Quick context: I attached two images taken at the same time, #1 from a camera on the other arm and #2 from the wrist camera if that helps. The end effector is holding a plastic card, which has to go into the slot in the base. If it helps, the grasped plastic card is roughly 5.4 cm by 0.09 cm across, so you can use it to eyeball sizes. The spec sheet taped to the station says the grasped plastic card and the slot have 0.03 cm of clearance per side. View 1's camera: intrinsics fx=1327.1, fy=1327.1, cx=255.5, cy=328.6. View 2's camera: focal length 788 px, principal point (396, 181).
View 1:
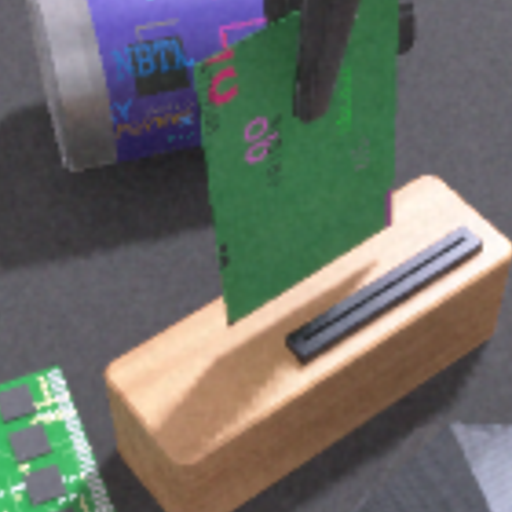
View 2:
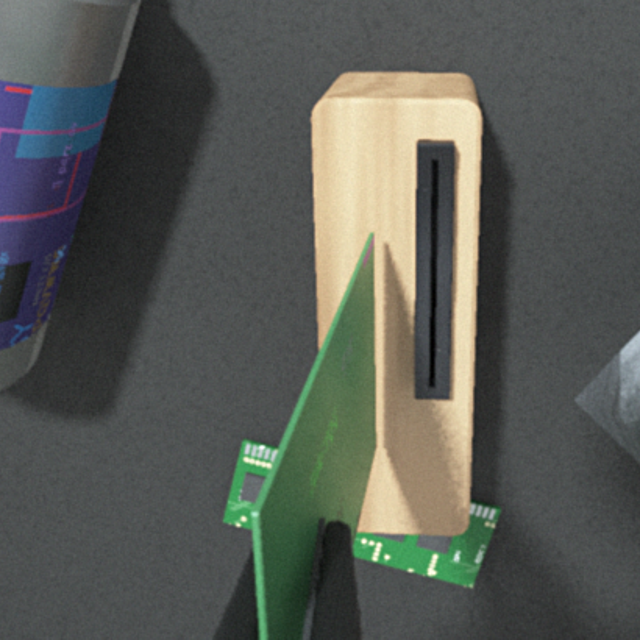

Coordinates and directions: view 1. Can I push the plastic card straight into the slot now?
Not yet. Tilt the plastic card's back end 3° right, pivoting on its tip. Shift the plastic card 19.6 mm right. Then slide it straight in.
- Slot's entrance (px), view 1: (387, 287)
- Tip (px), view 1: (311, 274)
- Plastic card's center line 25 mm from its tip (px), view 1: (308, 208)
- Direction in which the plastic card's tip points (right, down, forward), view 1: [0.06, 0.61, 0.79]
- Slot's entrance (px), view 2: (433, 278)
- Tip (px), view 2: (373, 343)
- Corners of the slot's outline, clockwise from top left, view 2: (431, 163), (438, 163), (435, 385), (428, 384)
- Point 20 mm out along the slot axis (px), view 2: (432, 319)
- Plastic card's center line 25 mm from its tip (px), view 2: (354, 408)
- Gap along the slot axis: 3.4 mm
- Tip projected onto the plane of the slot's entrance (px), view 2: (375, 336)
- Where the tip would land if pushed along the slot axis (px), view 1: (311, 282)
